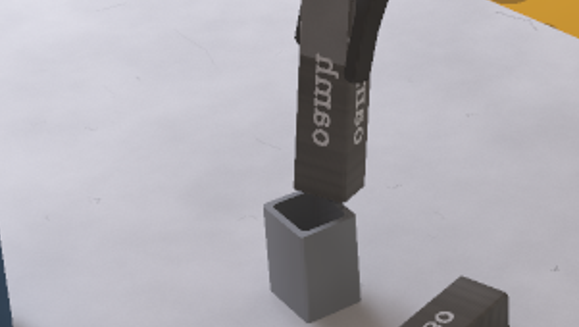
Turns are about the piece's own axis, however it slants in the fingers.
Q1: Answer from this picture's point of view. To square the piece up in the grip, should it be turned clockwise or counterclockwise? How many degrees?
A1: Clockwise, 30°

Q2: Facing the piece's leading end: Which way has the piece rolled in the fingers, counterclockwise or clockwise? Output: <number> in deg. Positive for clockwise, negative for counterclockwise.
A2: 30

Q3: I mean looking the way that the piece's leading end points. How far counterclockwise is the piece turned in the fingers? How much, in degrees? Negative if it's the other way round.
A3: 30
